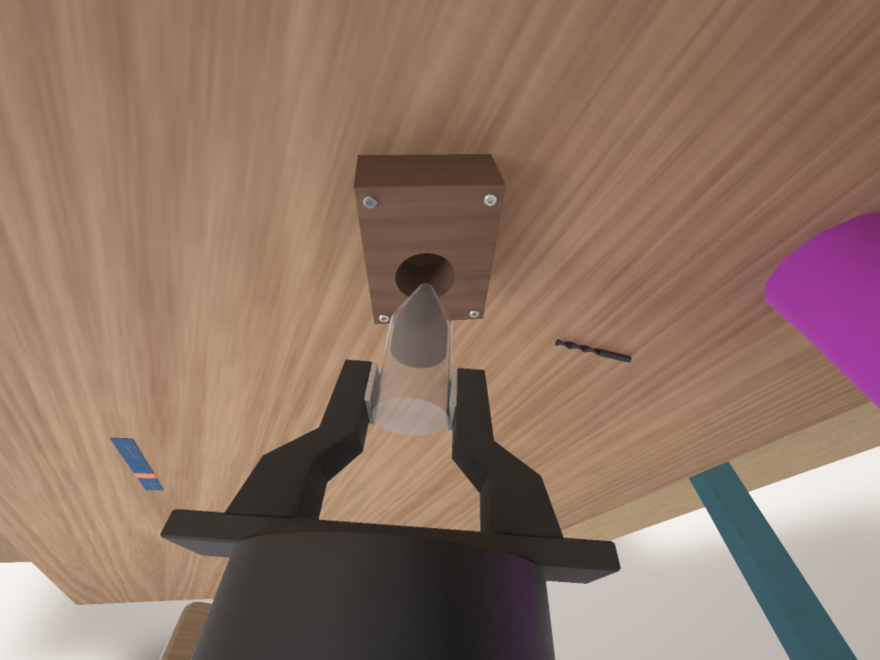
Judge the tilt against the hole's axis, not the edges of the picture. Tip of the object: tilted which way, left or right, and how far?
9° to the right
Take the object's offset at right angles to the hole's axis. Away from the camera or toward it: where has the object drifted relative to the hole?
Toward it
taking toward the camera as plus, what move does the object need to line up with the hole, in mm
-4.6 mm
